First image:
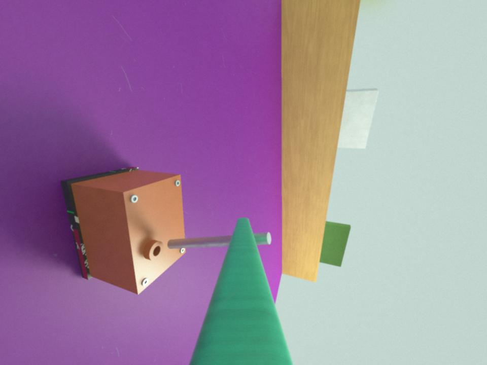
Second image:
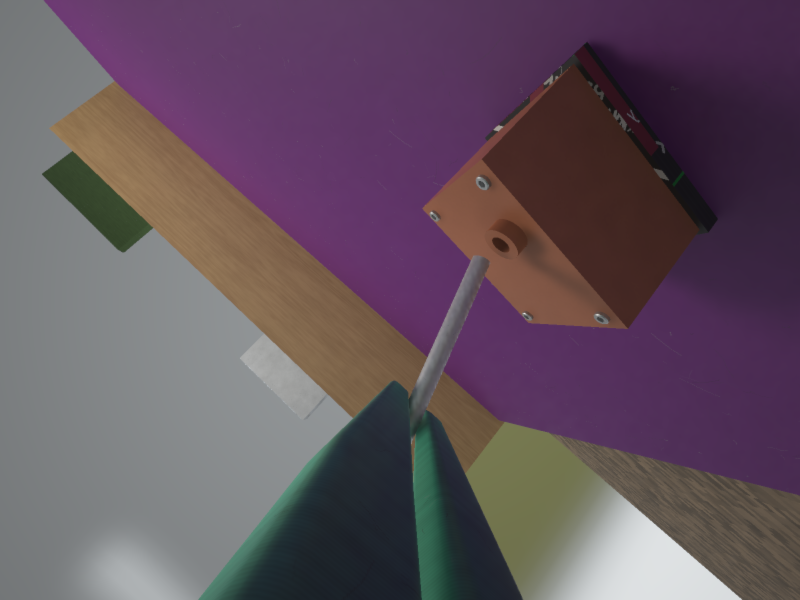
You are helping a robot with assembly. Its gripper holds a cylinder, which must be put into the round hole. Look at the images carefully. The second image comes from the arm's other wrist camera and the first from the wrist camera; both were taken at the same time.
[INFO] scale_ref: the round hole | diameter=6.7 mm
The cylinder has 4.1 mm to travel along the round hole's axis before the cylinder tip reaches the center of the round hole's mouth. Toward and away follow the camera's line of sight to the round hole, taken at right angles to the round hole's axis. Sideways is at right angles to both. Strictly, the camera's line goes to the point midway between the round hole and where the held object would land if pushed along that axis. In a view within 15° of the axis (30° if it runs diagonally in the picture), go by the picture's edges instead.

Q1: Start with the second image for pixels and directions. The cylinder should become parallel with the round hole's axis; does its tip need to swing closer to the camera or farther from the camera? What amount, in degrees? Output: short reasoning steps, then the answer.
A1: If it were straight, the cylinder would be seen about 65° from end-on
It's seen about 69° from end-on
Its tail end leans 69 - 65 = 4° farther from the camera, so its tip points closer to the camera
Final answer: Farther, 4 degrees
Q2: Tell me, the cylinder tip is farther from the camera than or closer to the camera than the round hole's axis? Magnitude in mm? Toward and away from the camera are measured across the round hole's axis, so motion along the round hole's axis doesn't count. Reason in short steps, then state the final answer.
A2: The second image: tip at (481,259), round hole at (500,245)
The first image: tip at (170,244), round hole at (156,251)
Let g be the gap along the axis, d the offset away from the second image's camera, and s the offset to the right in the second image
s ≈ -1.5 mm
In the second image it looks 7.8 mm out along the axis: 0.88 g + 0.48 d = 7.8
In the first image it looks -6.6 mm across the axis (down is positive): -0.84 d - 0.53 s = -6.6
Solving: g = 4.1 mm, d = 8.8 mm
Final answer: Farther, 8.8 mm
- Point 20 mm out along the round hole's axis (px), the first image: (181,257)
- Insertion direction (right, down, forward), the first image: [-0.93, -0.10, 0.34]
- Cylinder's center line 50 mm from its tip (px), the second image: (421,395)
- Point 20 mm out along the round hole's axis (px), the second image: (461,289)
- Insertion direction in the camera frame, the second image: [0.66, -0.72, 0.20]
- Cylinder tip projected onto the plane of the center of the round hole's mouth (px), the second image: (488,251)
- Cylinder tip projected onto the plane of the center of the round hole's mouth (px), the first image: (166,242)
